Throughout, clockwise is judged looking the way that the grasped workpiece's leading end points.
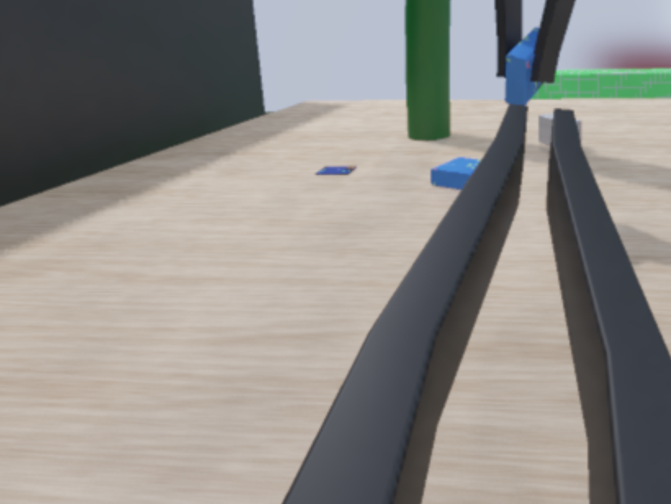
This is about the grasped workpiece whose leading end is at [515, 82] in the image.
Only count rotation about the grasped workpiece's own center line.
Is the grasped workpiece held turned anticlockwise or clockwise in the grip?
anticlockwise
